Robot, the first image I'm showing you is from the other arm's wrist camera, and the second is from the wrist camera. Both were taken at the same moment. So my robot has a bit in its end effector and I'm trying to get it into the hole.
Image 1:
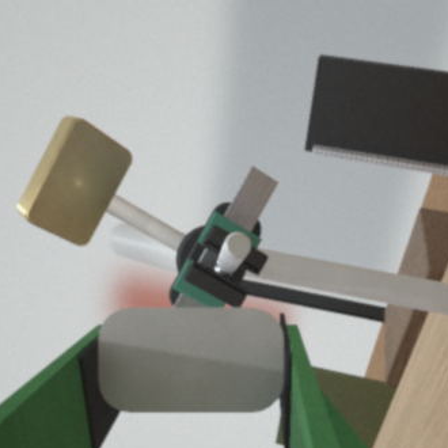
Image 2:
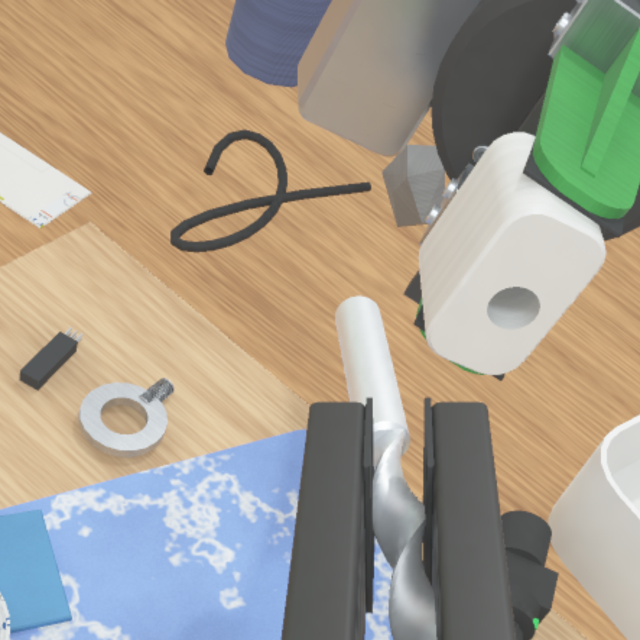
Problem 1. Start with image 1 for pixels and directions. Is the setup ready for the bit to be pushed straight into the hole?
Not yet. Tilt the bit's tail end 8° right, pivoting on its leading end. Move the bit 6 mm left and 29 mm down in the image. Then slide it straight in.
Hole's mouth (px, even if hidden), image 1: (213, 353)
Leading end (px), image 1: (237, 244)
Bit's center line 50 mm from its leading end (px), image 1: (225, 267)
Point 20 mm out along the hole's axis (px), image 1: (220, 346)
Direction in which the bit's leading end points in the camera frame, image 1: [0.14, 0.00, -0.99]
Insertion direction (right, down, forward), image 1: [0.00, 0.03, -1.00]
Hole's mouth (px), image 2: (513, 308)
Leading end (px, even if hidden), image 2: (357, 313)
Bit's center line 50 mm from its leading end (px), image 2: (399, 518)
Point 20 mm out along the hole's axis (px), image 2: (527, 383)
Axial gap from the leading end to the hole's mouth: 12 mm
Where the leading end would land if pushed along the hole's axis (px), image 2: (355, 268)
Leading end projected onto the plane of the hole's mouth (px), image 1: (235, 237)
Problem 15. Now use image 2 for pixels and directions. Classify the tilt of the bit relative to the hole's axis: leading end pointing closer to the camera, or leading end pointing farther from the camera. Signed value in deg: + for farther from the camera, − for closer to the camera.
+6
